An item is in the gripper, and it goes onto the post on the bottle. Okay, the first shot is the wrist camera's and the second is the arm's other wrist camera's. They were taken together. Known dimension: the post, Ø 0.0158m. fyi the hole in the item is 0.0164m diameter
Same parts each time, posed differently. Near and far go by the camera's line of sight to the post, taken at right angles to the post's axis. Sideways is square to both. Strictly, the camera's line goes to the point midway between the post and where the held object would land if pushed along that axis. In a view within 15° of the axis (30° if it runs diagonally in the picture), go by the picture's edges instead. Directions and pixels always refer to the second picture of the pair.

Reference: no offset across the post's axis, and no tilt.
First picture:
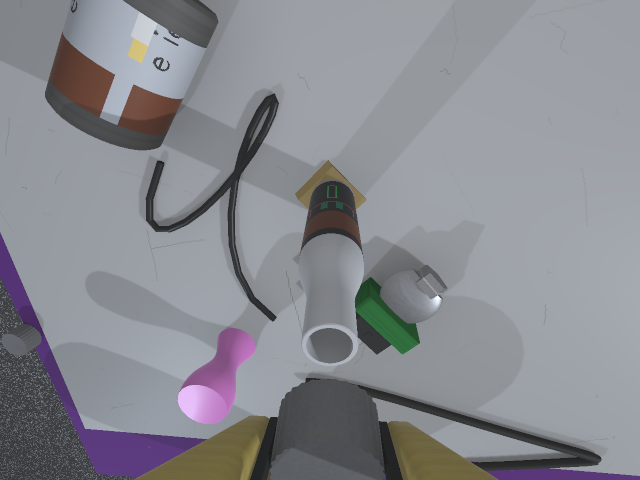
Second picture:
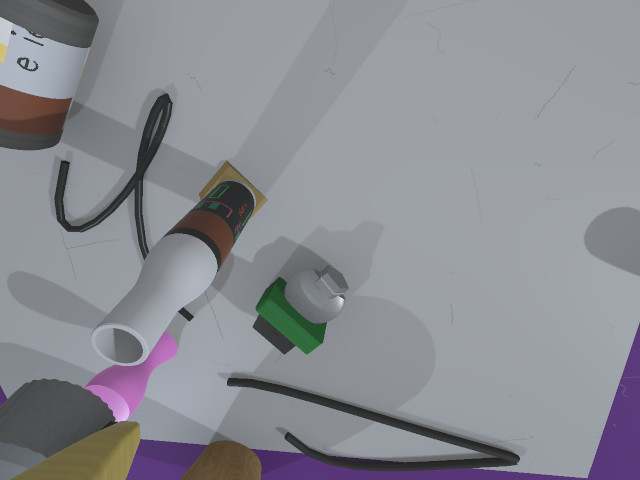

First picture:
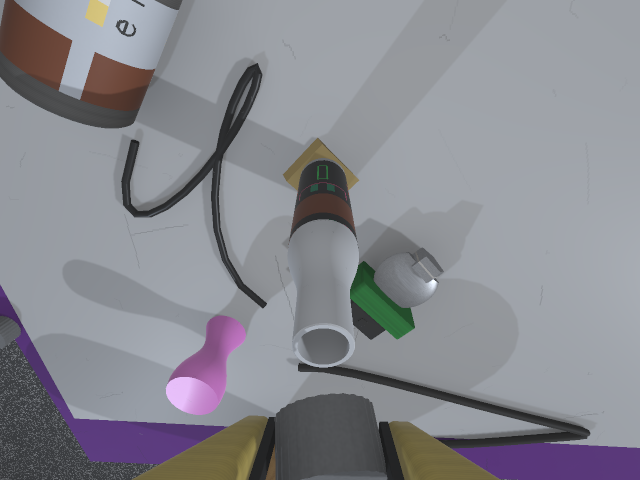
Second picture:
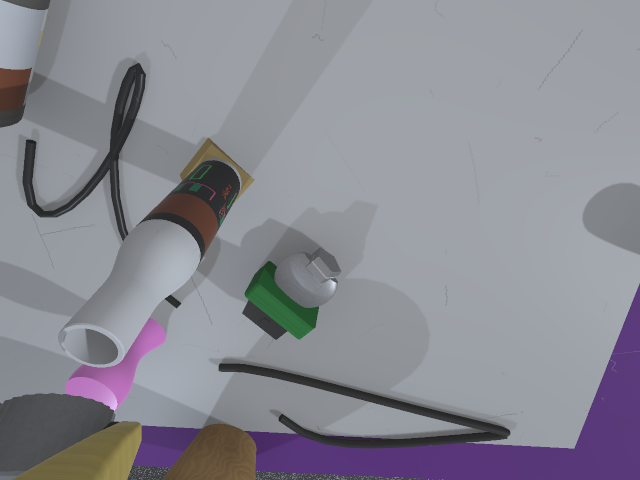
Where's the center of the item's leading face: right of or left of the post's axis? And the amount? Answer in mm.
Right, 3 mm
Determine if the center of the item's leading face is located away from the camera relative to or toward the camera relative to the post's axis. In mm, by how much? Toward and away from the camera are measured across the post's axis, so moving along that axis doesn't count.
Away, 3 mm
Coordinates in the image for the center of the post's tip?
(91, 347)

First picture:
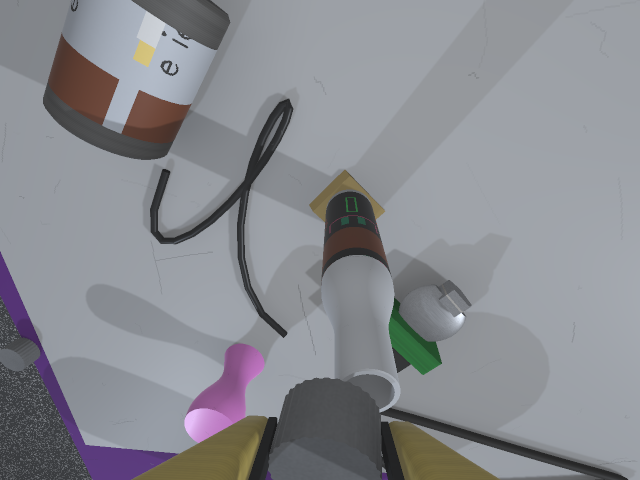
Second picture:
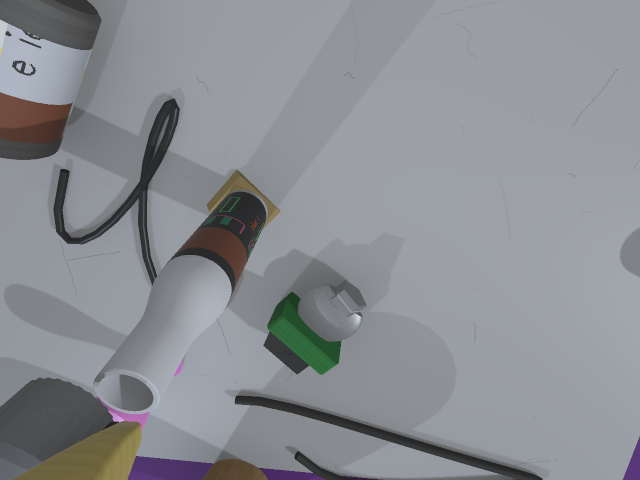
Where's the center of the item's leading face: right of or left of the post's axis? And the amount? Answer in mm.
Left, 8 mm
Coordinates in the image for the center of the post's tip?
(126, 393)

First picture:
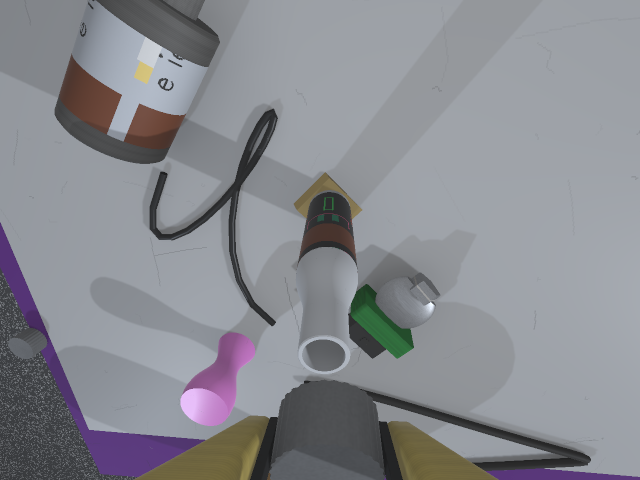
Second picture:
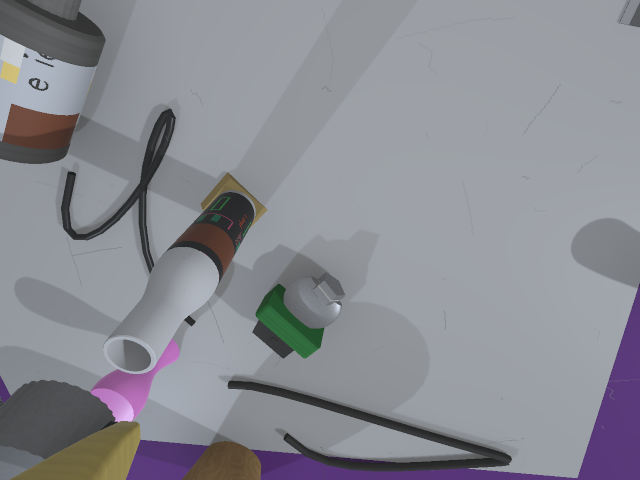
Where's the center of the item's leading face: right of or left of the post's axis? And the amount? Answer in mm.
Left, 4 mm
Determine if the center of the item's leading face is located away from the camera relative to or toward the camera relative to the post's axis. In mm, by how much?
Toward, 7 mm
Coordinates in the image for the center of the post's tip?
(129, 355)
